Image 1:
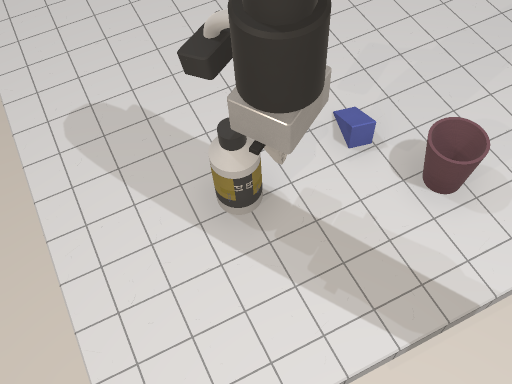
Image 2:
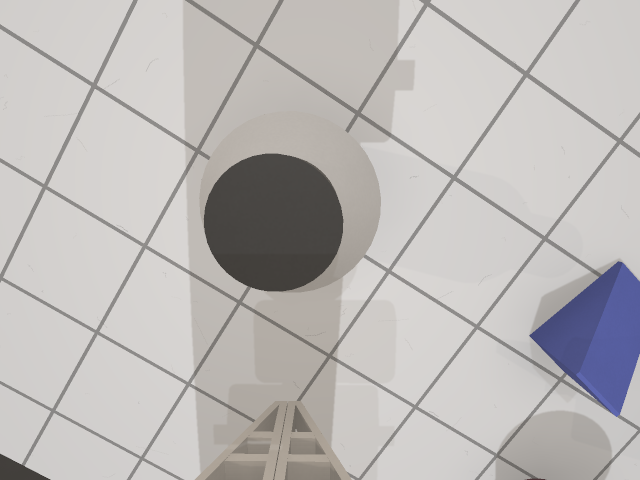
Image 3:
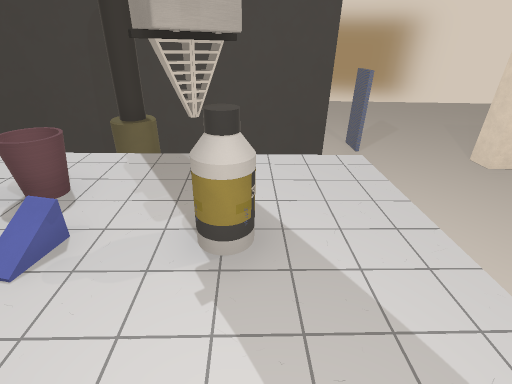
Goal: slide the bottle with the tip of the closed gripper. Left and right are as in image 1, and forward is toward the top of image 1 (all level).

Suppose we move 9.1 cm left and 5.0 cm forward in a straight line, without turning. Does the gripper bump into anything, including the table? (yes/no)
yes
